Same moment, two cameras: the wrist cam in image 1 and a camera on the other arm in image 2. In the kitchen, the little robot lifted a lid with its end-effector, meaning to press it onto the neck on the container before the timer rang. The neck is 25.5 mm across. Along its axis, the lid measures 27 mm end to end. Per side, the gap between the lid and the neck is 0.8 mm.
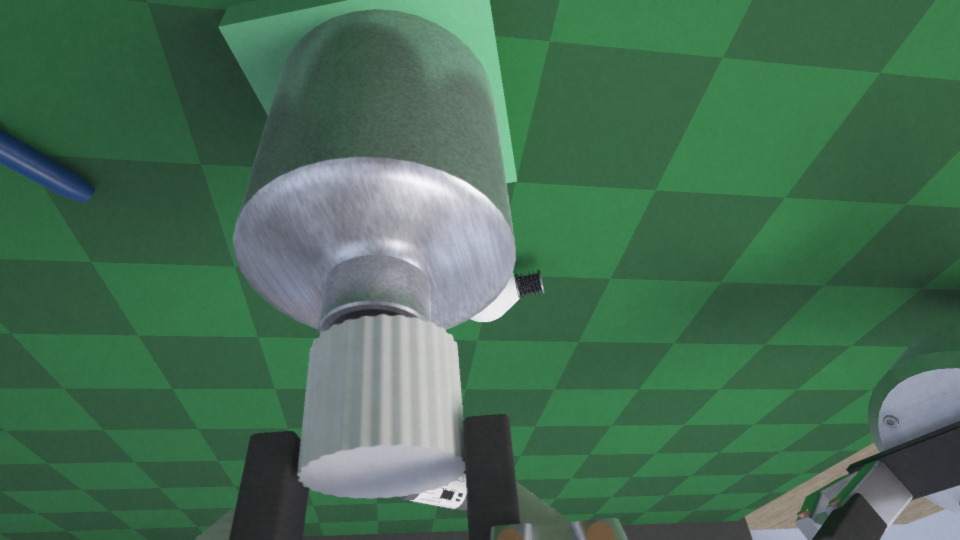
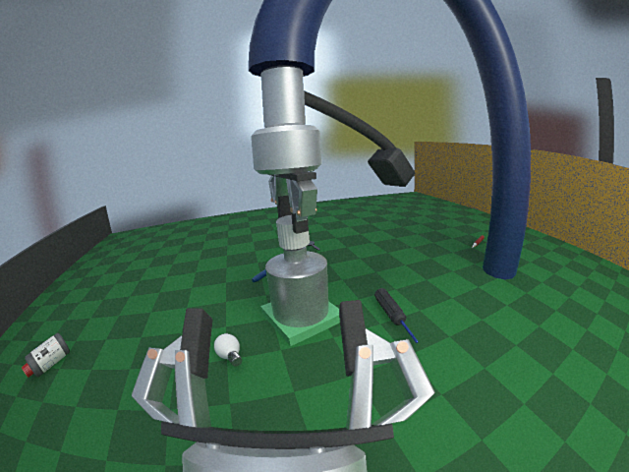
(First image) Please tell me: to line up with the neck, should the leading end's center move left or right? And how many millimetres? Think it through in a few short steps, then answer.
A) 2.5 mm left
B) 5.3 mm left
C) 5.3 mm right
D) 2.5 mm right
Leading end at (385, 353), neck at (375, 335)
Gap along the axis ≈ 4.6 mm
Pushed straight on, it lands at (386, 336)
Its miss has a component of 11.1 px right
Scale that way ≈ 4.43 px/mm
Offset = 11.1 / 4.43 = 2.5 mm
=> A
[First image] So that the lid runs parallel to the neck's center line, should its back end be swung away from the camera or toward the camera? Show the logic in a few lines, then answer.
If it were straight, the lid would be seen about 59° from end-on
It's seen about 61° from end-on
Its back end leans 61 - 59 = 2° away from the camera, so its leading end points toward the camera
=> toward
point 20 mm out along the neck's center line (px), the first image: (369, 418)
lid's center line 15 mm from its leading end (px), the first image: (385, 417)
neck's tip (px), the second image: (294, 246)
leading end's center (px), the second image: (294, 243)
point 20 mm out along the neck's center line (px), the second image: (293, 228)
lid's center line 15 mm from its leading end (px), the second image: (292, 230)
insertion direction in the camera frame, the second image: [0.06, 0.94, 0.33]
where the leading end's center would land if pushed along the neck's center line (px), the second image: (294, 247)
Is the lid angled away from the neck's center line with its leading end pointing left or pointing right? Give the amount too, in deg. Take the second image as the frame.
right, 1°
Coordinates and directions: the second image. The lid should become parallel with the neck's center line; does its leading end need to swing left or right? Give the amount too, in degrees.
left, 1°
